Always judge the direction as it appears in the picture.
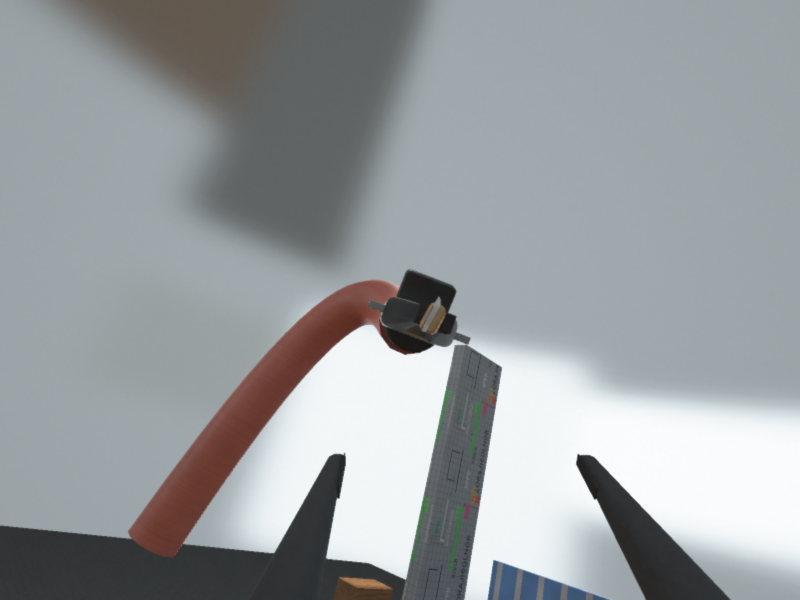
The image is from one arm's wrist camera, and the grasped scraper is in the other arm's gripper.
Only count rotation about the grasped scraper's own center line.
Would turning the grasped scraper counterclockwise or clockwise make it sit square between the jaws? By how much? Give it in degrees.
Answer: Counterclockwise, 8°
